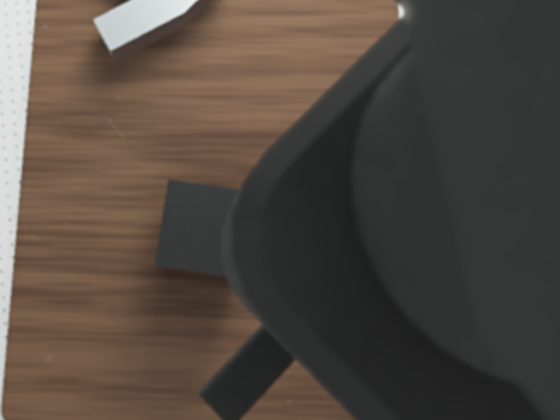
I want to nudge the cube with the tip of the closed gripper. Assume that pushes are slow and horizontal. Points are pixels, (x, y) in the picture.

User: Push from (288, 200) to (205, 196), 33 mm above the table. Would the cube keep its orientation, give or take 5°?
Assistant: No
